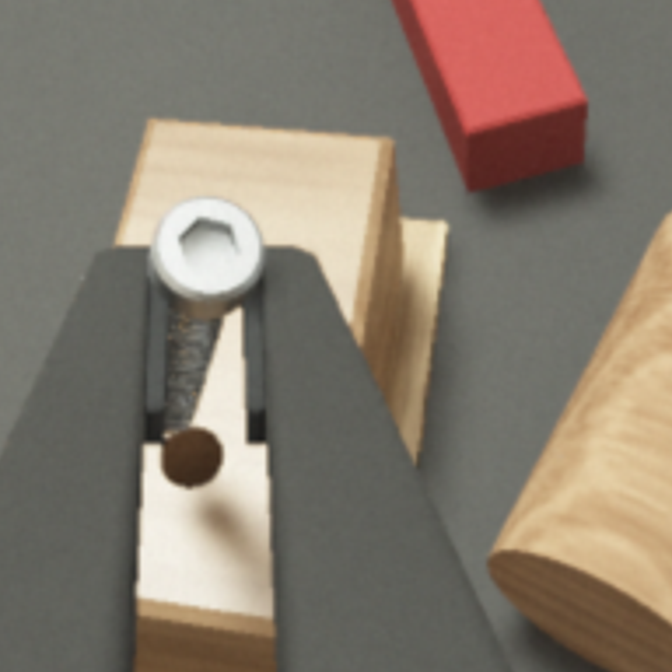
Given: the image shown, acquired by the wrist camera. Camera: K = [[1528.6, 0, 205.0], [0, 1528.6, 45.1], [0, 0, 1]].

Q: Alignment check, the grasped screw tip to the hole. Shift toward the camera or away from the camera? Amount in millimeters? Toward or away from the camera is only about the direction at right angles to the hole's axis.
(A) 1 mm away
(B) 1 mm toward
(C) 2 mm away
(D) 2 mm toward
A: A
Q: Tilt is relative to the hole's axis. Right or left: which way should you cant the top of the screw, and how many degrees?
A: Left, 11 degrees
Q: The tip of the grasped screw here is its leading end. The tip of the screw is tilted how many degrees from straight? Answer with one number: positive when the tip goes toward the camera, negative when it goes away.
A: -12°
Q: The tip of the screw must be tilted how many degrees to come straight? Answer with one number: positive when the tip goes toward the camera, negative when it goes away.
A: +12°
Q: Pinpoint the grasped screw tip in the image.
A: x=169, y=407
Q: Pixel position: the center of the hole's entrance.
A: x=191, y=457
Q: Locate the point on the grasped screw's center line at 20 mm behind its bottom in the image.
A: x=185, y=340
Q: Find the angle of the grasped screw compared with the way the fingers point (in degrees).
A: 58
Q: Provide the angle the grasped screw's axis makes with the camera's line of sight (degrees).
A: 18
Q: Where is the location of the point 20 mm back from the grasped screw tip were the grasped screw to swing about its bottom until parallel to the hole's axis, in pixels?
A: x=133, y=314
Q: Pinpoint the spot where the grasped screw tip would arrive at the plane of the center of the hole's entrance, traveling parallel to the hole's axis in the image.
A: x=190, y=463
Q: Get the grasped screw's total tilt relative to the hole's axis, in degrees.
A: 16
